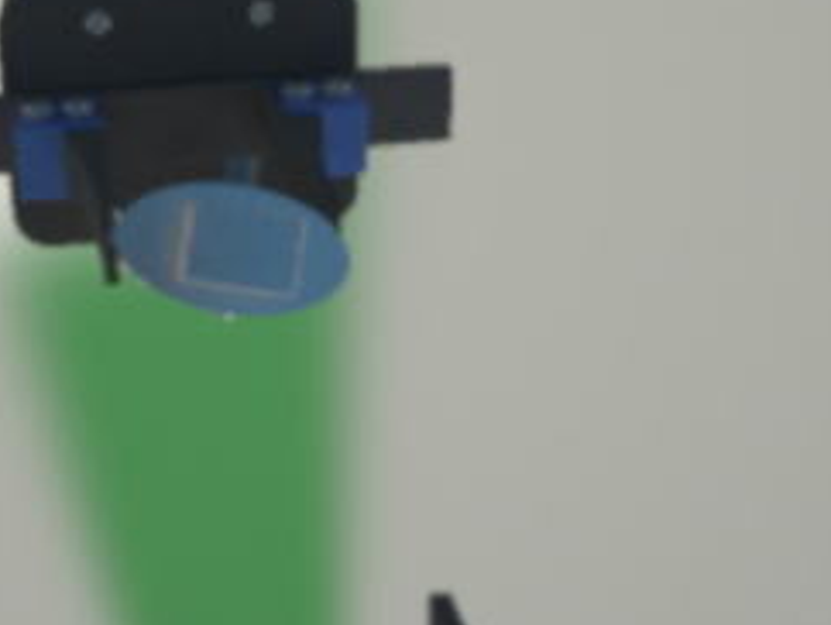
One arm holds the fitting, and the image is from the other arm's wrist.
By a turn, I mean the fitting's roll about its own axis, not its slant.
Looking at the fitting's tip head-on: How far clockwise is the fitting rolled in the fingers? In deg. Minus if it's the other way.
14

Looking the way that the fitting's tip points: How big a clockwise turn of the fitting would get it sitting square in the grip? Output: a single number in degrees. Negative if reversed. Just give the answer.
14
